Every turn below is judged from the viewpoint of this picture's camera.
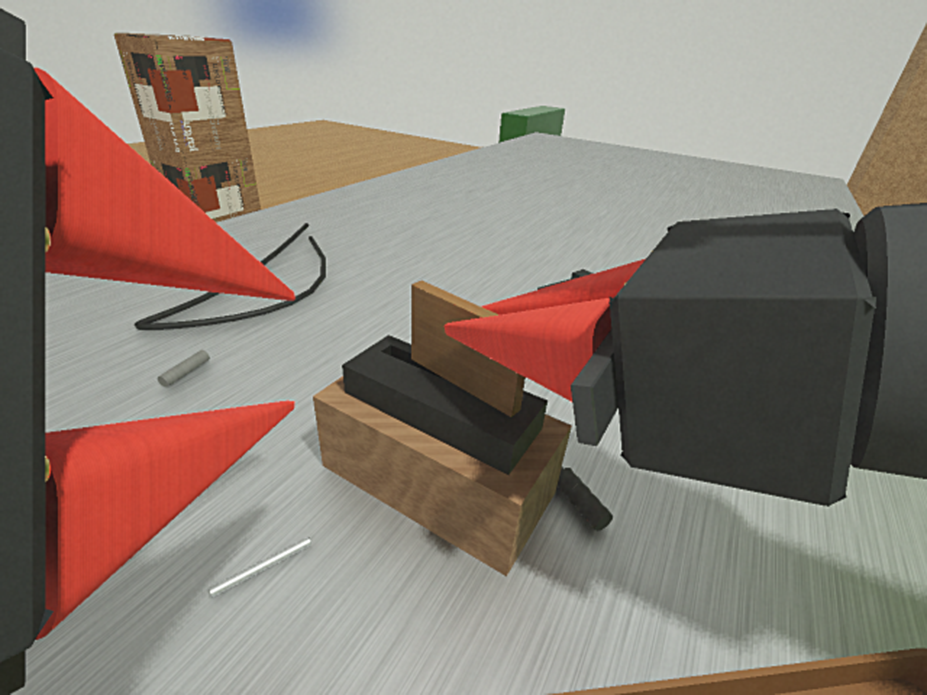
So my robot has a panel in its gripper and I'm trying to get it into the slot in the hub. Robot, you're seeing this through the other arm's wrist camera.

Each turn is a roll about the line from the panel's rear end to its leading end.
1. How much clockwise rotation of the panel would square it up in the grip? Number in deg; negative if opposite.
-9
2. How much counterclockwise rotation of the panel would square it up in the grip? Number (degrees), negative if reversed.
+9
